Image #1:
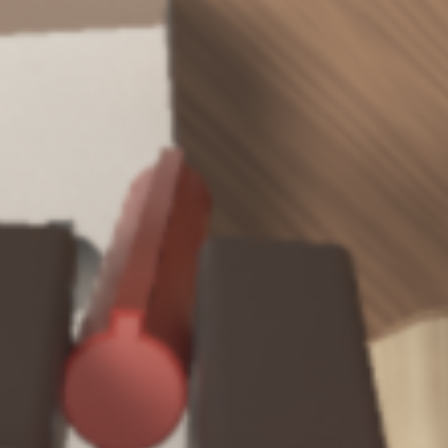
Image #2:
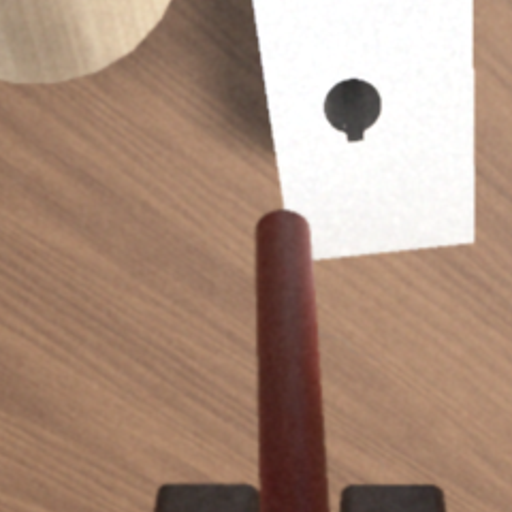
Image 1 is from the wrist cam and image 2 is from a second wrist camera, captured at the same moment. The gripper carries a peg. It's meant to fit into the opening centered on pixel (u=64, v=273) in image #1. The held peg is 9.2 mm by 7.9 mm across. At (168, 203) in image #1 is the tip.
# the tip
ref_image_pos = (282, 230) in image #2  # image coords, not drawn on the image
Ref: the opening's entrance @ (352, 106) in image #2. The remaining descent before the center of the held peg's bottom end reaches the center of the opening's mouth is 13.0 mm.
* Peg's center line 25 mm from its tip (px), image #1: (156, 253)
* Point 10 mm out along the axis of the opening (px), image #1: (58, 306)
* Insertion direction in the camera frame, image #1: [0.07, -0.22, 0.97]
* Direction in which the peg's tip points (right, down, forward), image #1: [0.09, -0.09, 0.99]
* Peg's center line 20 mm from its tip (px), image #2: (287, 331)
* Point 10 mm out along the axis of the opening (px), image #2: (355, 140)
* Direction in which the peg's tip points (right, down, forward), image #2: [-0.03, -0.78, 0.63]
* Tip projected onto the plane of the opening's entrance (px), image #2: (283, 182)
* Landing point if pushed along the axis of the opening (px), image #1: (170, 164)

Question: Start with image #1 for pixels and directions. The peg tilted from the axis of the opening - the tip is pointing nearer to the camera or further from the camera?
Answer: Further

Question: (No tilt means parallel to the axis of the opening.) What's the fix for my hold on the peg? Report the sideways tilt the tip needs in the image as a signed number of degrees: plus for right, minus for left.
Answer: -2°

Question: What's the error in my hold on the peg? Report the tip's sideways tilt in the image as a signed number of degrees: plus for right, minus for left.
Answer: 2°

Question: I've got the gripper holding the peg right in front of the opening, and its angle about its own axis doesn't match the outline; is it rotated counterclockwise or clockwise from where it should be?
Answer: It's rotated 7° clockwise from where it should be.

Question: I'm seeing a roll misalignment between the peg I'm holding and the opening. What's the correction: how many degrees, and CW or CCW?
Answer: 7° CCW

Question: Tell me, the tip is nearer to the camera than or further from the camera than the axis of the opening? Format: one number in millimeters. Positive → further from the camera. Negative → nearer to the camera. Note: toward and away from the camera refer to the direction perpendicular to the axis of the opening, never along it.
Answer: -12

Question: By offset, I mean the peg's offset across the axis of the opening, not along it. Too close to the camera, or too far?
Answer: Too close.

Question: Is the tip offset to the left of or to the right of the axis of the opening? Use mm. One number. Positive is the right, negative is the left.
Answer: 9

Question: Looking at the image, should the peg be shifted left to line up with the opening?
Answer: Yes

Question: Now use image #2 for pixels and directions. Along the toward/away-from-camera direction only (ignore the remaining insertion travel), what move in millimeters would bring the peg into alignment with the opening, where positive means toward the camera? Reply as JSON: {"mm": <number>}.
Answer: {"mm": 11}

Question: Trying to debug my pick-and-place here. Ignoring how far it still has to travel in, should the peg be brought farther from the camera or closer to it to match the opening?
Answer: Closer
